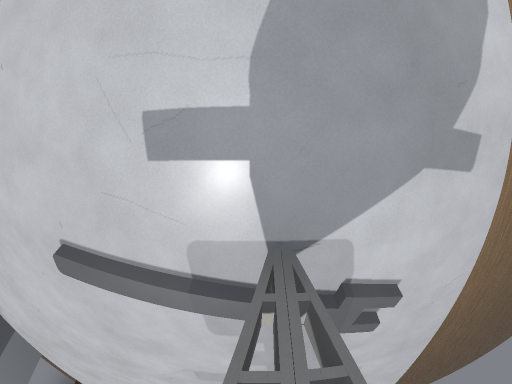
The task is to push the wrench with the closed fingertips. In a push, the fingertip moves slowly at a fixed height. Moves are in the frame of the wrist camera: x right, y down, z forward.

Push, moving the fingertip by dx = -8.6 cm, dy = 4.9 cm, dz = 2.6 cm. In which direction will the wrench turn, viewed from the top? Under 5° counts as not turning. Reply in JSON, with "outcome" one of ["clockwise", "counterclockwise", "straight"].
{"outcome": "counterclockwise"}

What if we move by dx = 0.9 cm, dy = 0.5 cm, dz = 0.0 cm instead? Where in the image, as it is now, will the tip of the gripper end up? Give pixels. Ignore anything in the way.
(299, 270)

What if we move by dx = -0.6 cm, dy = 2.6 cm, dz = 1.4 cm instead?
(264, 299)

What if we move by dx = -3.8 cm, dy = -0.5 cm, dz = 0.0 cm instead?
(191, 246)
